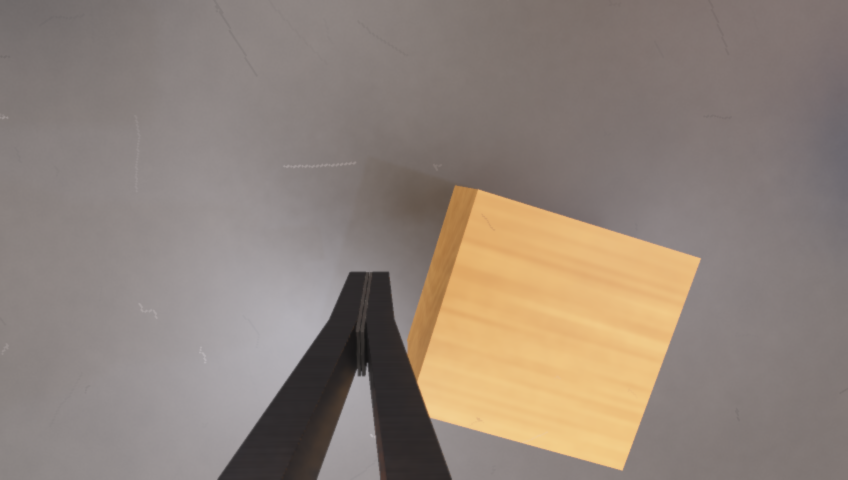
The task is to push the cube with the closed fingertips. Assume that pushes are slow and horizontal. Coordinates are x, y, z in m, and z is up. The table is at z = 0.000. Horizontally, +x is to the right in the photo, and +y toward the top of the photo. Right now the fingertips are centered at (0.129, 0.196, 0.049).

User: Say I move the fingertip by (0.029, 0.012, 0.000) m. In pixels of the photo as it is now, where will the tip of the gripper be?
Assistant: (473, 248)

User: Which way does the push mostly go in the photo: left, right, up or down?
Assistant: right

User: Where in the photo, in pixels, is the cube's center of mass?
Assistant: (526, 306)

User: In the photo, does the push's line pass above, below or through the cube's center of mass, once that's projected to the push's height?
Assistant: Above it

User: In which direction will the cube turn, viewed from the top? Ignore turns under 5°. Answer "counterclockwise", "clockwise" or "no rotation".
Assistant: clockwise

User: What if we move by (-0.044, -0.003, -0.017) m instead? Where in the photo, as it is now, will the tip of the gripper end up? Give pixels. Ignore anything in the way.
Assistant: (231, 288)

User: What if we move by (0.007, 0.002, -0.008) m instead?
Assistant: (395, 279)

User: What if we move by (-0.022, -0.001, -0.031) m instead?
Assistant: (311, 273)
